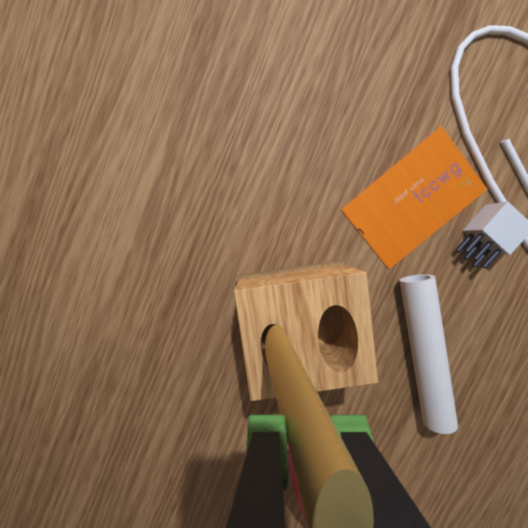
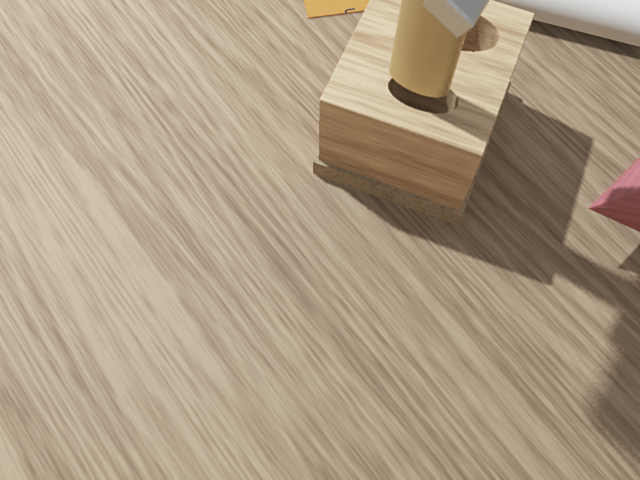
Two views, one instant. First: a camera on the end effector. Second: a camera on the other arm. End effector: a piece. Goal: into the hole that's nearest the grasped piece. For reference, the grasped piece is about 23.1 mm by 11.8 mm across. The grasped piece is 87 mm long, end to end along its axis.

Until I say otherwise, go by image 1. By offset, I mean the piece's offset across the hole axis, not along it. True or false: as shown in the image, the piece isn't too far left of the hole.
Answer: True
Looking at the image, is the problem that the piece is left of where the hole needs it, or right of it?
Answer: It's right of it.
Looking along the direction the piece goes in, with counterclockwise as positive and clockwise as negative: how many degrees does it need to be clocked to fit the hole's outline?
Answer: 8°
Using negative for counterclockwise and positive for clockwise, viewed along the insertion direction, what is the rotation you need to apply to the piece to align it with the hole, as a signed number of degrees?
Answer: -8°
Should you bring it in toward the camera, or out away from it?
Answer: Out away from it
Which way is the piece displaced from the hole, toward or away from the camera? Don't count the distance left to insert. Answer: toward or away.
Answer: toward
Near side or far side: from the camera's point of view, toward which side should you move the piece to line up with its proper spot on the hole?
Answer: Far side
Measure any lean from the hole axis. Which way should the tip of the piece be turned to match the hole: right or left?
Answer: Right
